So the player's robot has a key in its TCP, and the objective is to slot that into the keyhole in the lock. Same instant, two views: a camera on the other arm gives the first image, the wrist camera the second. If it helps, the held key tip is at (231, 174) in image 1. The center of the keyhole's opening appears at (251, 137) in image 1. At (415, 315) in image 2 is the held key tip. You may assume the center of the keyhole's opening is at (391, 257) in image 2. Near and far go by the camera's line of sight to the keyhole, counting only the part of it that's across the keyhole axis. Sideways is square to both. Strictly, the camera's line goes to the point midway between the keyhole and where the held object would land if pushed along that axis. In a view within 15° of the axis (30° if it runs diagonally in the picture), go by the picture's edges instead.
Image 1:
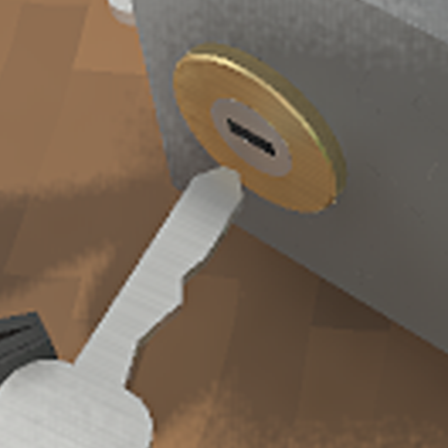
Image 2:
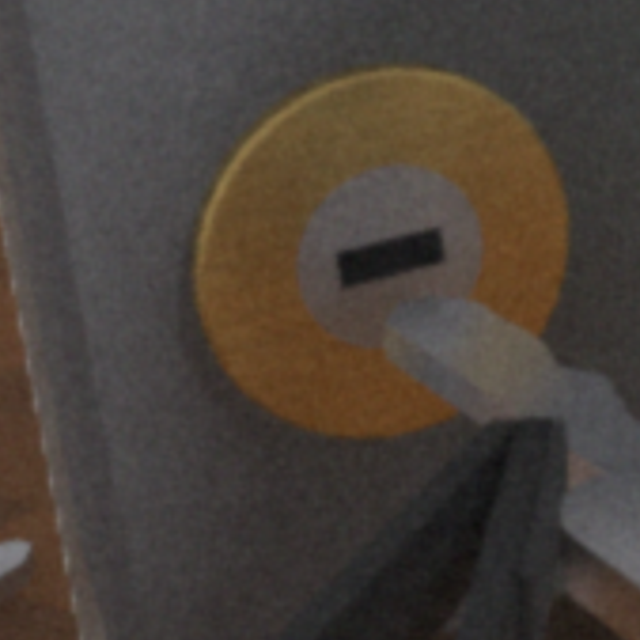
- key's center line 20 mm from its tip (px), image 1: (153, 298)
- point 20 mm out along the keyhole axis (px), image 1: (149, 243)
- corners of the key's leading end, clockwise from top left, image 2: (400, 302), (429, 295), (430, 329), (401, 336)
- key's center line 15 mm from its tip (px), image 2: (519, 384)
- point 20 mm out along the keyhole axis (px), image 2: (471, 350)
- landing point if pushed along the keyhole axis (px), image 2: (398, 295)
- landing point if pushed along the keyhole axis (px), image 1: (253, 151)
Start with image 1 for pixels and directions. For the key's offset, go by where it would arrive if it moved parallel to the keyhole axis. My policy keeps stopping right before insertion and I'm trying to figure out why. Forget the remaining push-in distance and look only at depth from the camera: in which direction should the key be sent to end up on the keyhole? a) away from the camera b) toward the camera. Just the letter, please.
b
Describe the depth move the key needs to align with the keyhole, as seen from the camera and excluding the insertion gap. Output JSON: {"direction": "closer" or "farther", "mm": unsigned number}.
{"direction": "closer", "mm": 2.5}
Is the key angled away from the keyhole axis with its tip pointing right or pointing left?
left
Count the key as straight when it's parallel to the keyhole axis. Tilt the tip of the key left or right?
Right
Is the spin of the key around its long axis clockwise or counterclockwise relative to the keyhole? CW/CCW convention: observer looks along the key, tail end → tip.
clockwise
